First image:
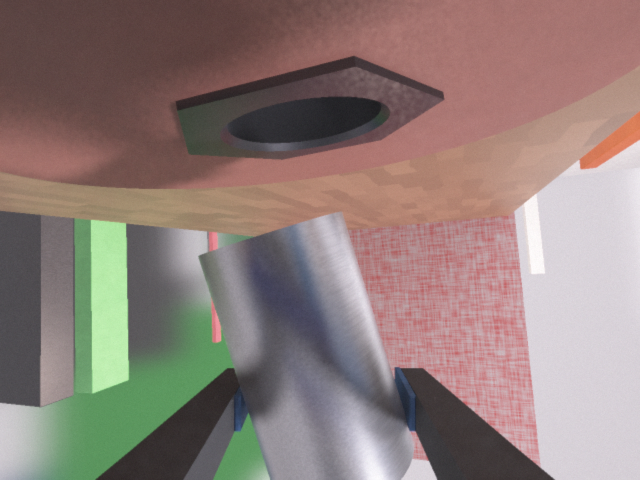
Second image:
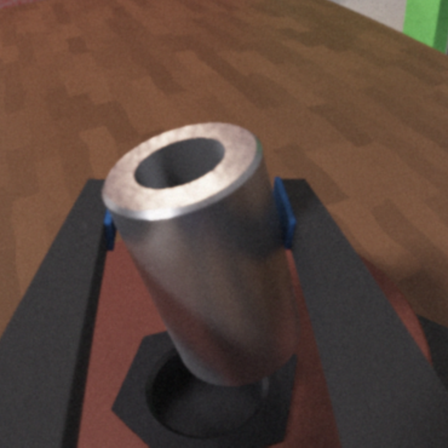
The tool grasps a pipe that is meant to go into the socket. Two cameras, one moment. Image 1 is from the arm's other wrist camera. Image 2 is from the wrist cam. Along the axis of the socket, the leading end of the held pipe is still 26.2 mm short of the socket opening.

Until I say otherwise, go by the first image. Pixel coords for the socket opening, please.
(306, 129)
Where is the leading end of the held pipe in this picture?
(271, 233)
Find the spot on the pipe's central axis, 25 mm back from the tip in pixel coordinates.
(299, 320)
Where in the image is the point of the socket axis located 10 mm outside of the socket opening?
(311, 166)
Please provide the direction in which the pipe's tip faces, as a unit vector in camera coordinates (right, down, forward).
[-0.30, -0.95, -0.02]
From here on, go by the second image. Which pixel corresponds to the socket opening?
(206, 385)
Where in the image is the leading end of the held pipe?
(239, 334)
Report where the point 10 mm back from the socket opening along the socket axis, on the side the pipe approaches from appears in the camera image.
(203, 370)
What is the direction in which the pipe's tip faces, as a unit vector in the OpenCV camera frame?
[0.30, 0.84, 0.45]
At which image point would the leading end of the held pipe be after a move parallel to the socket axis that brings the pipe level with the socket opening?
(242, 376)
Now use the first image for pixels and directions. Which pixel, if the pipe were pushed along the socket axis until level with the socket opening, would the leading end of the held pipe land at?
(257, 138)
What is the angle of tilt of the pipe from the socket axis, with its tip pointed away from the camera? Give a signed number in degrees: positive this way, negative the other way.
0
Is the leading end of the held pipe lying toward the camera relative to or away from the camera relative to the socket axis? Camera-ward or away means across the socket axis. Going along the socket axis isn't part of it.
away
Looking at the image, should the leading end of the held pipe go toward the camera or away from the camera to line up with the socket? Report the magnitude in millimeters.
3 mm toward
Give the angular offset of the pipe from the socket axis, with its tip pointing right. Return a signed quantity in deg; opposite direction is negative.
-9
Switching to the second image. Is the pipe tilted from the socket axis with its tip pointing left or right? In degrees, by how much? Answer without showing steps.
9 deg right
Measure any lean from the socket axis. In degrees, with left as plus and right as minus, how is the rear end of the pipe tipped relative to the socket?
+9°
